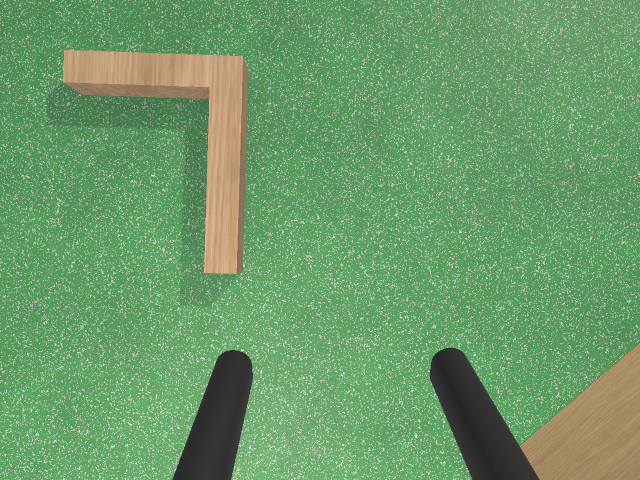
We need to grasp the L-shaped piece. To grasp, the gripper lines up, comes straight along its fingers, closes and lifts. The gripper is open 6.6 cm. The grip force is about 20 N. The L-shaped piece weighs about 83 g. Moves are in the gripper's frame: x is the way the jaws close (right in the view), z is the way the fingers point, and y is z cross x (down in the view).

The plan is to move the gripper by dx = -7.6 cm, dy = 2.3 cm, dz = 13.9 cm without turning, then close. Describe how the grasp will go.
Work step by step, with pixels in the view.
Open fingertips: (176, 271) and (268, 271)
Their height above the table: 1.6 cm
Way in: clear.
The fingers overlap it by 0.7 cm from their tips.
Width at the pads: 2.2 cm
Once gripped, the pads press on it head-on.
Weight: about 83 g
Center of mass: (194, 130)
The pads can hold that.
Answer: It's held firmly, and lifts cleanly.
